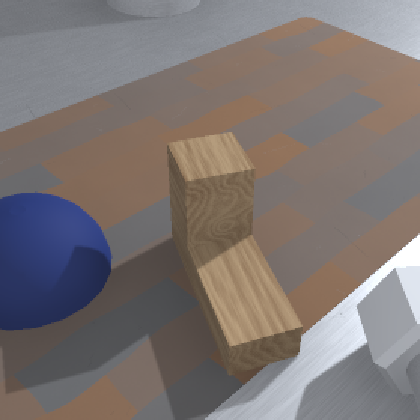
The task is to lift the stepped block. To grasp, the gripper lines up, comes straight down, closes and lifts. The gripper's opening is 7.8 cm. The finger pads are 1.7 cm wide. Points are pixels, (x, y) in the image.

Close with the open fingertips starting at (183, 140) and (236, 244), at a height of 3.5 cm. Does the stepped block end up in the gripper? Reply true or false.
true
